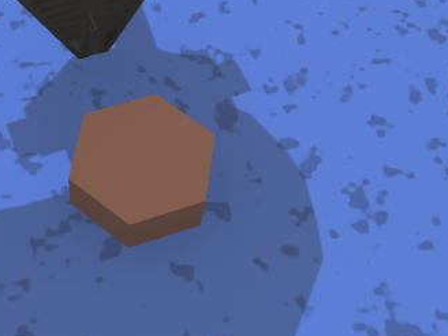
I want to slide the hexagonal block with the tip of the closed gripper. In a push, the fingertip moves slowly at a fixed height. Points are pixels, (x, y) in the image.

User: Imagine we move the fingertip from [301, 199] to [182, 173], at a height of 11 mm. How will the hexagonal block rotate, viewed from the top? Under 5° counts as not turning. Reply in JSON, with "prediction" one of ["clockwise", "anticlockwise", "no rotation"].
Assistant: {"prediction": "no rotation"}

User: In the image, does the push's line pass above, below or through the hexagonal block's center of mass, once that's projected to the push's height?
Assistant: Through it

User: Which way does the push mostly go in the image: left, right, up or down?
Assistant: left
